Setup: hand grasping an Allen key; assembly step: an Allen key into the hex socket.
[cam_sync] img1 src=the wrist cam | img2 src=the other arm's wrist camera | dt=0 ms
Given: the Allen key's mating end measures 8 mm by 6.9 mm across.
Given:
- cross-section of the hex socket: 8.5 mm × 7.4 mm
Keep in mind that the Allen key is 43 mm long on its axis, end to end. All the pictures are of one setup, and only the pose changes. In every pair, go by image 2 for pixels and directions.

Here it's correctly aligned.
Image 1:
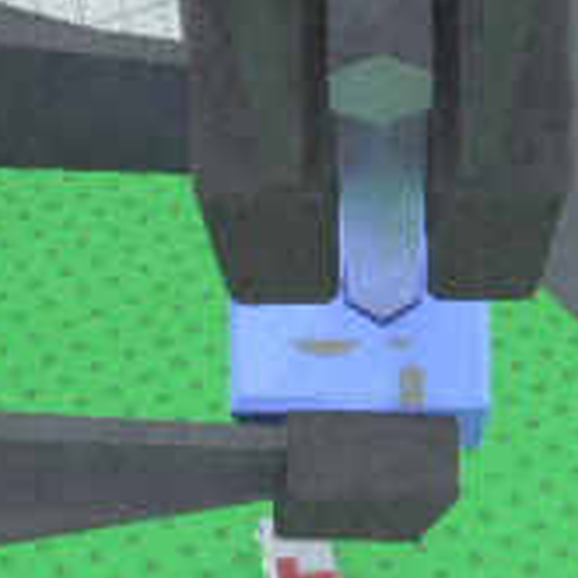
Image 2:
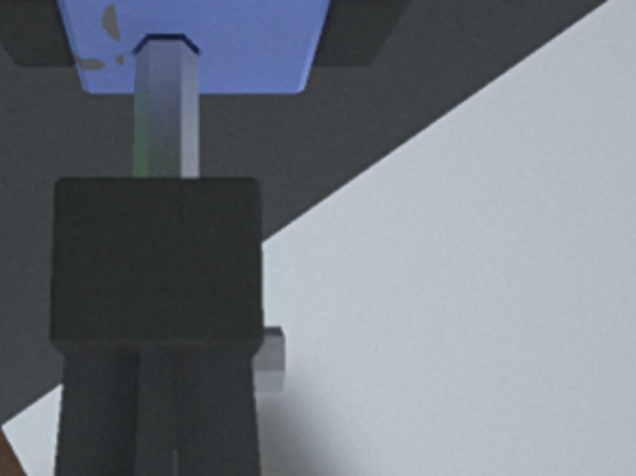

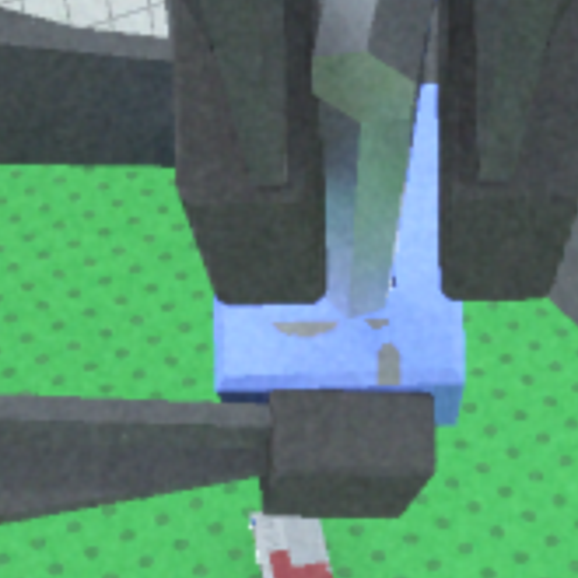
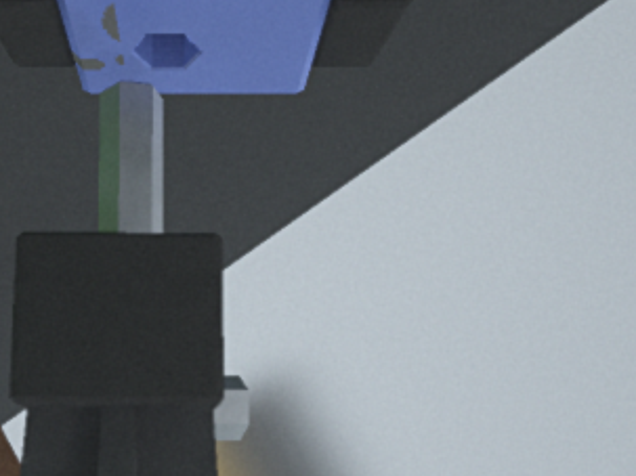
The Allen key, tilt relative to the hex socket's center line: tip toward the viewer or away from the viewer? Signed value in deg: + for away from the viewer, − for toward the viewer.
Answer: -4
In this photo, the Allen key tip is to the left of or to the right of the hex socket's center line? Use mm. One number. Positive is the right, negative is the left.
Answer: -4
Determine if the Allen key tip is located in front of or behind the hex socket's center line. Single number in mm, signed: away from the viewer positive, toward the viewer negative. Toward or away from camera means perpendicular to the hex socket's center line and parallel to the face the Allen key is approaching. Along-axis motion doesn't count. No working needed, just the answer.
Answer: 0

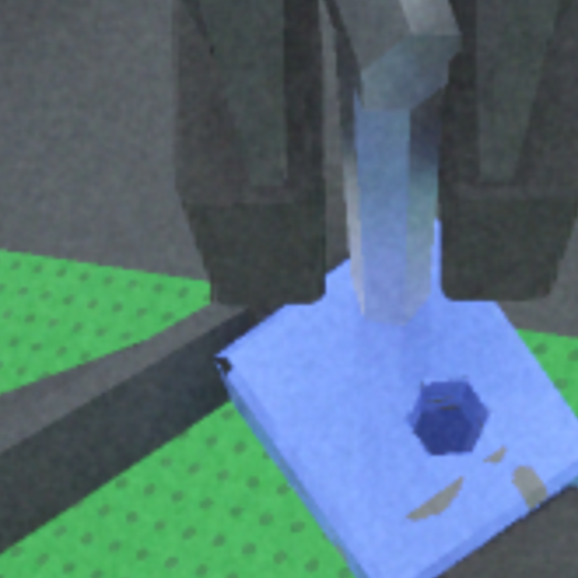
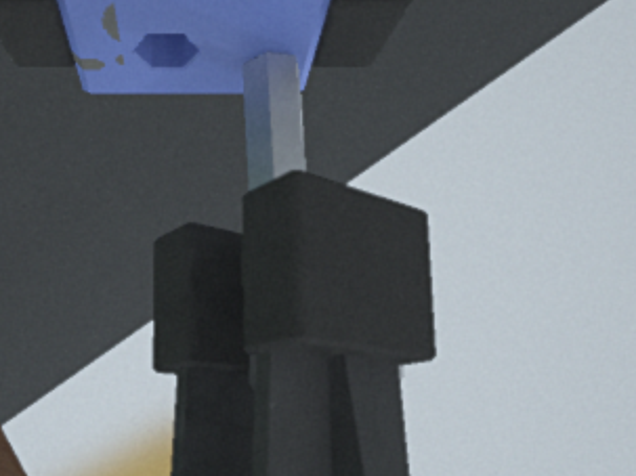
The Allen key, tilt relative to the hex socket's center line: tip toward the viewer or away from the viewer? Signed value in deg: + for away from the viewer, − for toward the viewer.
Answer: -2
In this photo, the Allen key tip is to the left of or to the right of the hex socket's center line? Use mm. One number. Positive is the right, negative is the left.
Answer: +13
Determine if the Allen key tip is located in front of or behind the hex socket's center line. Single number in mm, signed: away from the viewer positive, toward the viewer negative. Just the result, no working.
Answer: +3

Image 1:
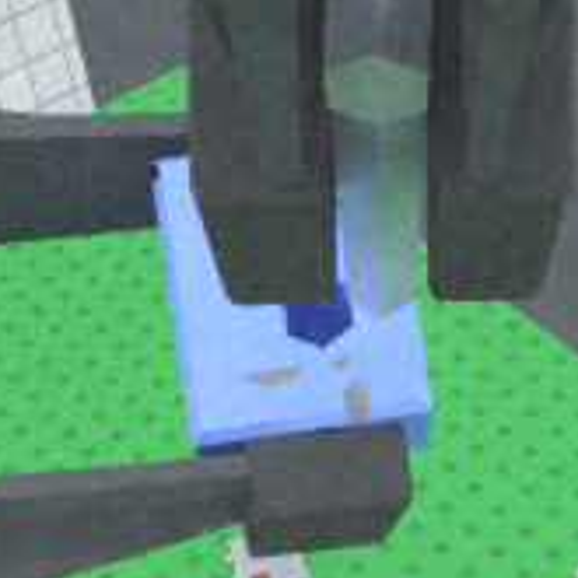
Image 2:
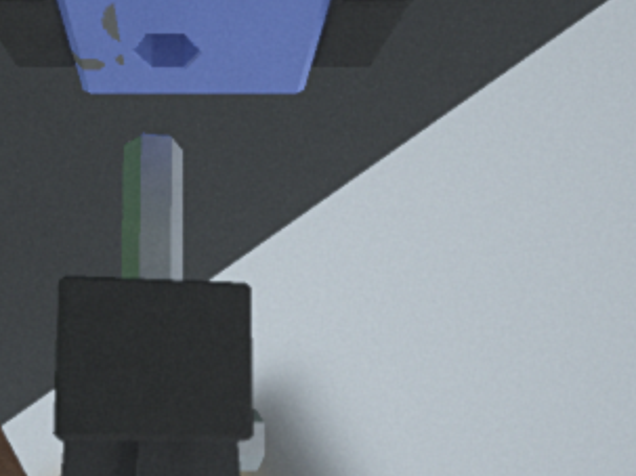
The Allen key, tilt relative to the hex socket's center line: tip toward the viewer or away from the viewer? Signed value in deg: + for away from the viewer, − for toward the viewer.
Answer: 0
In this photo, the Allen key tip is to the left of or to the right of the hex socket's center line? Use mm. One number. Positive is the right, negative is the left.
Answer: -2
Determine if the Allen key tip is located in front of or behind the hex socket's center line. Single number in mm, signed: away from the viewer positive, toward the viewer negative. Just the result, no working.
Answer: +7
